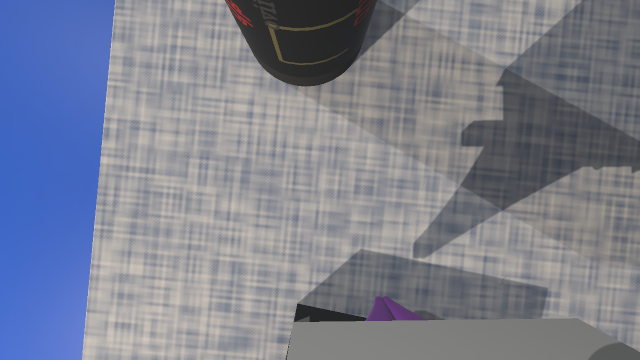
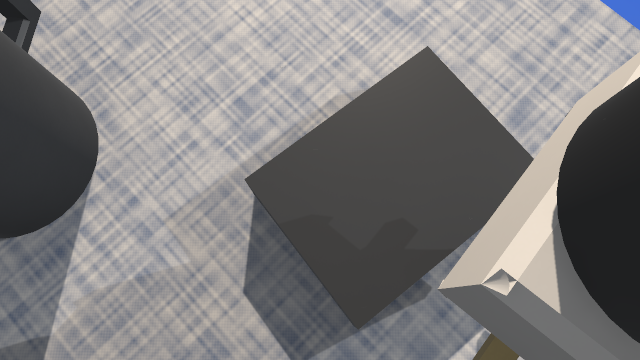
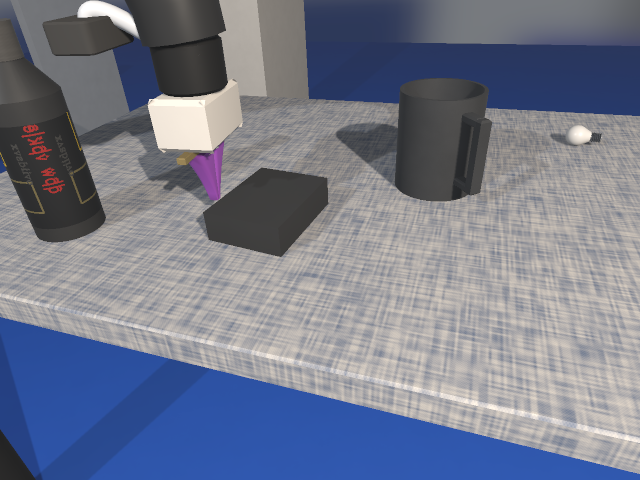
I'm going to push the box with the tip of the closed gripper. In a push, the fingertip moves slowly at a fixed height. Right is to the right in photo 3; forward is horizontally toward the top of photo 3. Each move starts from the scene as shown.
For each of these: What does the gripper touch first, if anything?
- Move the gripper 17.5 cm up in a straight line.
Nothing
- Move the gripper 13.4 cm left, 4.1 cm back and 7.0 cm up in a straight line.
The bottle
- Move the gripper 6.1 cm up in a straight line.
Nothing
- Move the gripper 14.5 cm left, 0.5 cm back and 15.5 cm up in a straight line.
The bottle
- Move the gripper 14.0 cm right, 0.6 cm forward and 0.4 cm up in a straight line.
The box
